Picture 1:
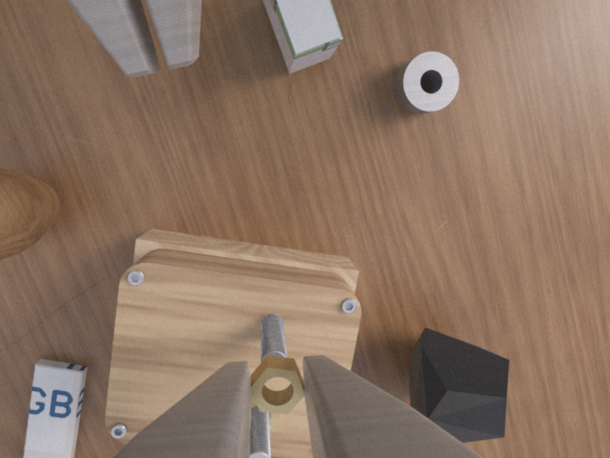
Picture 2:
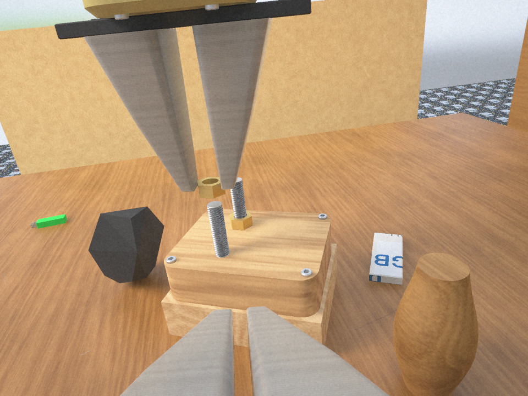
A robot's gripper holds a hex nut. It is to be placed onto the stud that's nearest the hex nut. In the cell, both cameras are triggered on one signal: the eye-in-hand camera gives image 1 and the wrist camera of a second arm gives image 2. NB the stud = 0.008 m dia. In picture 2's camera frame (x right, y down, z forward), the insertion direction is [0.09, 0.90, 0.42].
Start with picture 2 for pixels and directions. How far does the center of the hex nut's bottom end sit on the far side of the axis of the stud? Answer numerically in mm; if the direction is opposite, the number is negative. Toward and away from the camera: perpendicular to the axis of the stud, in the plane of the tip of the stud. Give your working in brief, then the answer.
Picture 2: leading end at x=212, y=193, stud at x=214, y=204
Picture 1: leading end at x=277, y=377, stud at x=274, y=364
Let g be the gap along the axis, d the offset away from picture 2's camera, and s the offset to the right in picture 2
s ≈ -0.3 mm
In picture 2 it looks 5.4 mm out along the axis: 0.91 g + 0.42 d = 5.4
In picture 1 it looks 3.6 mm out along the axis: 0.45 g + 0.86 d + 0.24 s = 3.6
Solving: g = 5.2 mm, d = 1.5 mm
So: 1.5
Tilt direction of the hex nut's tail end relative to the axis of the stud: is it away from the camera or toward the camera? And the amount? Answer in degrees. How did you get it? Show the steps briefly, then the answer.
If it were straight, the hex nut would be seen about 67° from end-on
It's seen about 69° from end-on
Its tail end leans 69 - 67 = 2° away from the camera, so its leading end points toward the camera
So: 2° away
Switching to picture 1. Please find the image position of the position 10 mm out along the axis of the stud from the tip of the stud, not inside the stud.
x=275, y=381
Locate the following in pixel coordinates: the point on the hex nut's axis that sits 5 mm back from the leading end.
x=277, y=387
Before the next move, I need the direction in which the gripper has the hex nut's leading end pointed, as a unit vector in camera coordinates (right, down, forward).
[-0.08, -0.21, 0.97]
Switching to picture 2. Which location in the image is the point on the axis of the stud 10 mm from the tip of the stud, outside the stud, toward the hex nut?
x=211, y=186
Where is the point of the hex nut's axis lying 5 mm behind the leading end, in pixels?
x=210, y=184
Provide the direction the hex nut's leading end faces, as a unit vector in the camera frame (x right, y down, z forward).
[0.07, 0.92, 0.39]
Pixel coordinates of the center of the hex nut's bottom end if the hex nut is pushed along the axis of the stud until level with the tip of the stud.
x=213, y=203
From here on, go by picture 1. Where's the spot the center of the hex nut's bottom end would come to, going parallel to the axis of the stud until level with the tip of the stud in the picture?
x=276, y=368
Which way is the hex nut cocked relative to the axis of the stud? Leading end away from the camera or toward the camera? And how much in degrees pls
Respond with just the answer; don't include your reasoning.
3° toward
